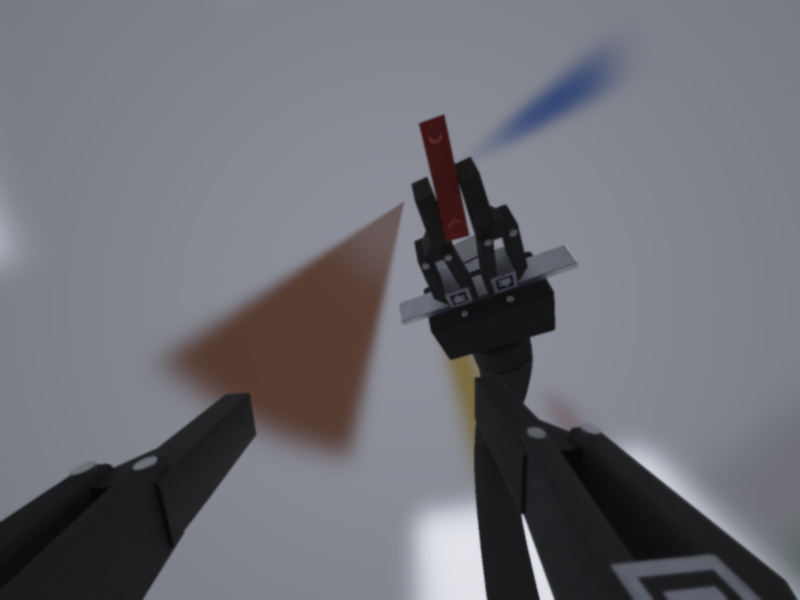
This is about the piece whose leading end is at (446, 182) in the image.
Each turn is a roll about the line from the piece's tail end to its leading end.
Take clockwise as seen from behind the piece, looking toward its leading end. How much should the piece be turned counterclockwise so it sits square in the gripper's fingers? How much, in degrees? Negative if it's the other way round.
-6.8
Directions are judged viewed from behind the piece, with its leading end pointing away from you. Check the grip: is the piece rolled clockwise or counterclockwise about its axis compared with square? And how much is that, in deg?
counterclockwise, 6.8°
